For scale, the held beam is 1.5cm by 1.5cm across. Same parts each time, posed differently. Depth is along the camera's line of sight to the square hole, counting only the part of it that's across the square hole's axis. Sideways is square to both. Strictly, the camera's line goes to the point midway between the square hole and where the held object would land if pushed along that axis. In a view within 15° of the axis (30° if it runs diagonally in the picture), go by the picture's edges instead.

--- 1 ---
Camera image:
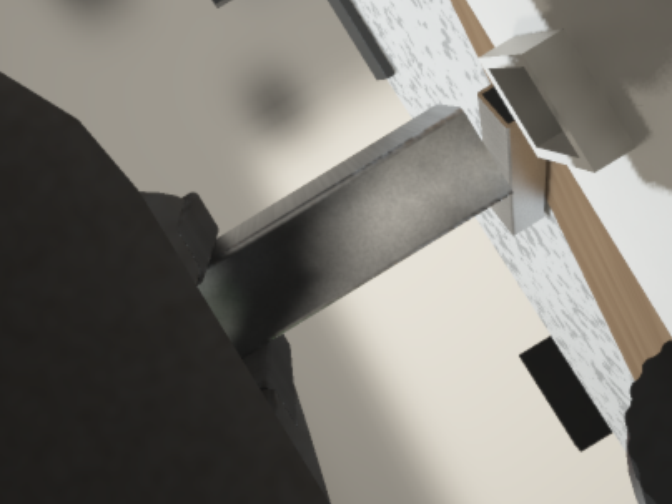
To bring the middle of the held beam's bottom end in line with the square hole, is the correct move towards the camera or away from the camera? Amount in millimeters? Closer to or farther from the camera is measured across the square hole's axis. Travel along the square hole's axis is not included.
0.0 mm
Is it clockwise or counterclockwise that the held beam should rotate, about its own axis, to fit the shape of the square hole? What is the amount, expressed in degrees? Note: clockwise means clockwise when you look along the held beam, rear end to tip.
0 deg
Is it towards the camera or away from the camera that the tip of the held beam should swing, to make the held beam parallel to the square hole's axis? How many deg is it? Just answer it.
0 deg
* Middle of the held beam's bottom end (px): [472, 145]

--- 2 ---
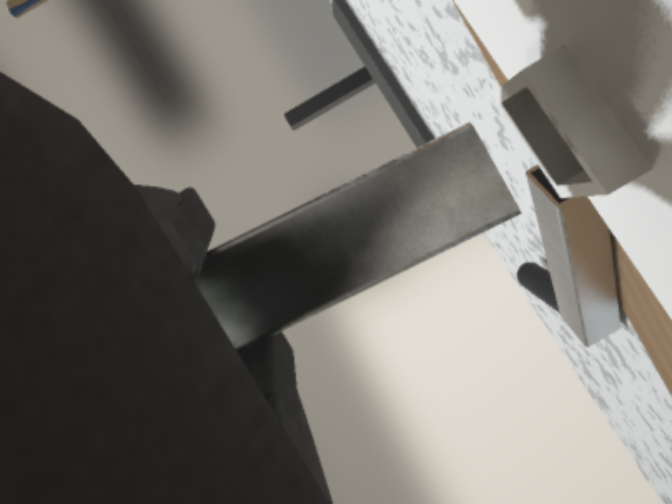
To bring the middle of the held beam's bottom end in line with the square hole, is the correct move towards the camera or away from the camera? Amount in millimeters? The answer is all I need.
3.4 mm towards
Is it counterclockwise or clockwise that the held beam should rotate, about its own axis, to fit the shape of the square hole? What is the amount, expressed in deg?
1 deg counterclockwise
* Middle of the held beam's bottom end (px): [485, 169]

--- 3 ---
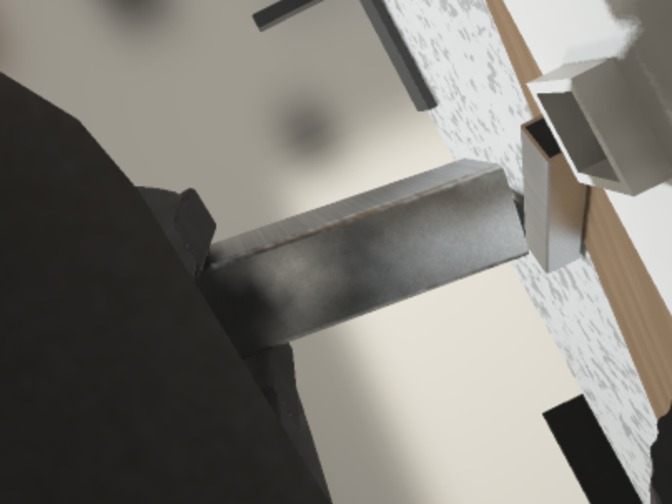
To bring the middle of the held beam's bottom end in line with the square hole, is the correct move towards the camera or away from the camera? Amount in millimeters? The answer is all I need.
1.7 mm towards
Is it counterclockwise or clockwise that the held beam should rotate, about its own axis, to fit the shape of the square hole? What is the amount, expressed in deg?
4 deg counterclockwise
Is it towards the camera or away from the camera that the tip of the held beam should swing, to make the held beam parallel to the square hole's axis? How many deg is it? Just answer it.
12 deg towards
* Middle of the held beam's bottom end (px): [494, 203]

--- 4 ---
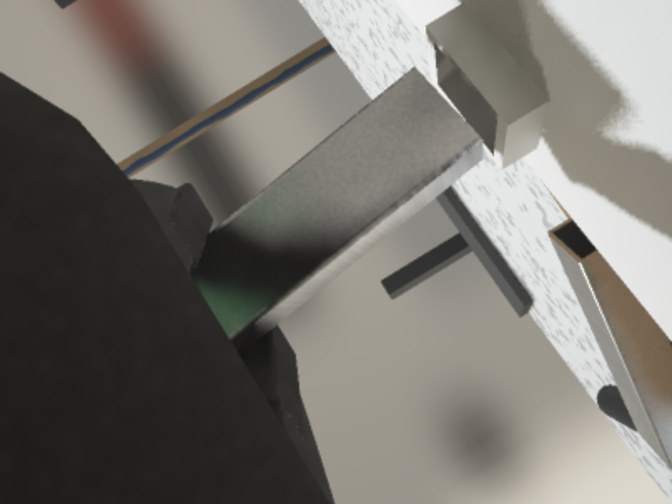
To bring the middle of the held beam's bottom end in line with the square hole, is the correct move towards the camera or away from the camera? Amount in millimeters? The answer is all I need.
2.5 mm away
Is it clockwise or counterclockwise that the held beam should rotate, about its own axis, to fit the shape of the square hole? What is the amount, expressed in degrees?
5 deg counterclockwise
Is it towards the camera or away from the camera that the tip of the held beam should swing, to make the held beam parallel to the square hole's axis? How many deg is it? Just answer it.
4 deg away
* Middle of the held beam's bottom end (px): [449, 114]

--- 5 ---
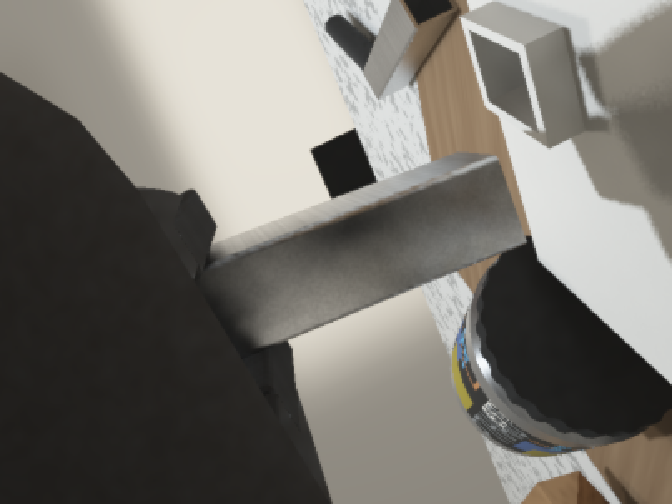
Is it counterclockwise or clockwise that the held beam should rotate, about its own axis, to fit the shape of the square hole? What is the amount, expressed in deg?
23 deg clockwise
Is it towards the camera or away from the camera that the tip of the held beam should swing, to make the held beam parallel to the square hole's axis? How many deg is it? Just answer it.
6 deg towards
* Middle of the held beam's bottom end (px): [489, 195]

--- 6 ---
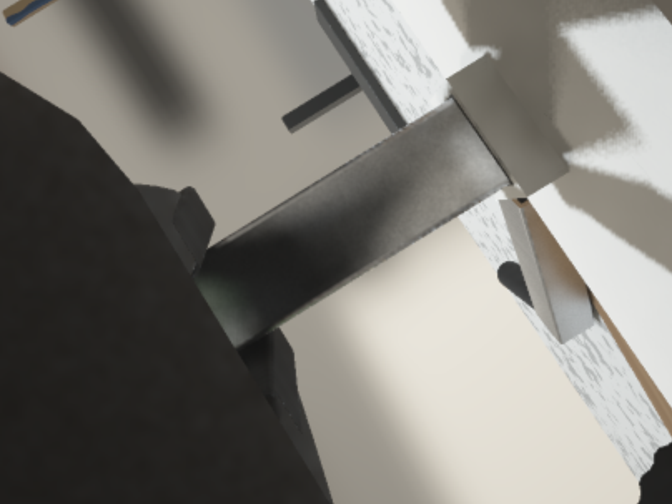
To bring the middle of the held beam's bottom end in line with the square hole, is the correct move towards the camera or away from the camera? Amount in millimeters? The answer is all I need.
0.0 mm
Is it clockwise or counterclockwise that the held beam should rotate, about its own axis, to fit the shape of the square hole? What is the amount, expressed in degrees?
0 deg
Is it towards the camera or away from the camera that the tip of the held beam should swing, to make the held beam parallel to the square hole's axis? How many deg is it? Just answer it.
0 deg
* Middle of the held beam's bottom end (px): [471, 144]

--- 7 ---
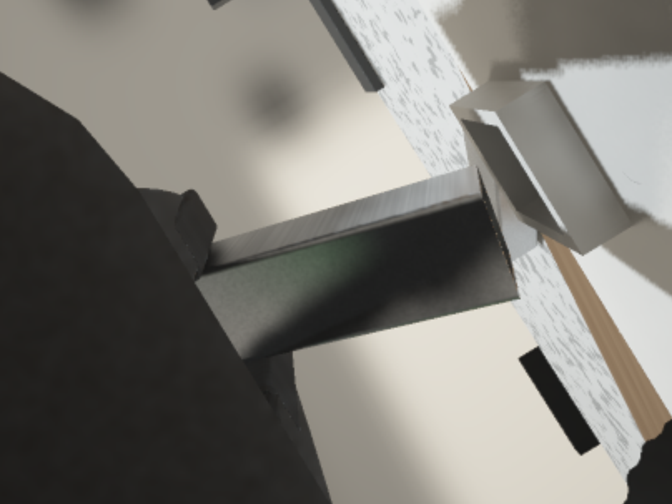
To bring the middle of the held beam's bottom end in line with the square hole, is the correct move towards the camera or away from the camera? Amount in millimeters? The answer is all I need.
5.0 mm towards
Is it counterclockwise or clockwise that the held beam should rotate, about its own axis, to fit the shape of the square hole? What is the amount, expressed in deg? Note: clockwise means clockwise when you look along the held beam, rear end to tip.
0 deg
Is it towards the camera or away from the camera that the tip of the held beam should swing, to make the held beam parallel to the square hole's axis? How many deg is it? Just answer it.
13 deg away
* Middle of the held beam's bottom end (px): [496, 227]

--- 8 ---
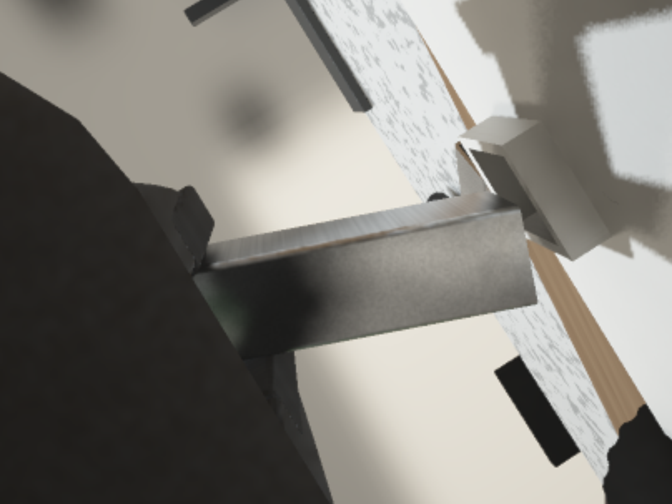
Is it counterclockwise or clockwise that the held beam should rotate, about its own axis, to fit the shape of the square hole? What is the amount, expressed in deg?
0 deg
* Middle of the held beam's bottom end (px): [510, 243]
